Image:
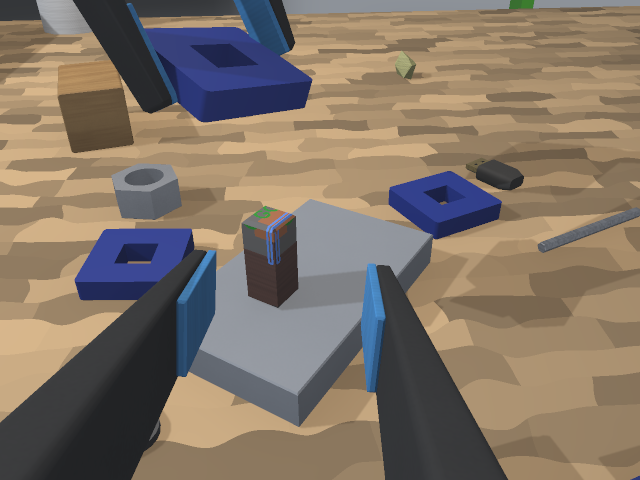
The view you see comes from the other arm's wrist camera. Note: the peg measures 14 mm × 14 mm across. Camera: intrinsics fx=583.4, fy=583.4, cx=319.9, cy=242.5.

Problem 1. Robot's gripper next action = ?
Swing the held collar's top 15° left and 6° away from the camera, pivoting on its bottom. Turn it 15° counterclockwise, as seen from its top. Move the held collar 13.0 mm right and 12.5 mm towards the camera. Then slide it straight on.
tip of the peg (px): [268, 216]
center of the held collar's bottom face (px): [219, 84]
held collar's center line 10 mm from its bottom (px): [224, 55]
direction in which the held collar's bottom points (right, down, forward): [-0.27, 0.77, 0.58]
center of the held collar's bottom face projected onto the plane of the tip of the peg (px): [231, 202]
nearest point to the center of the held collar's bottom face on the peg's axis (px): [260, 94]
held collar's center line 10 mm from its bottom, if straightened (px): [215, 53]
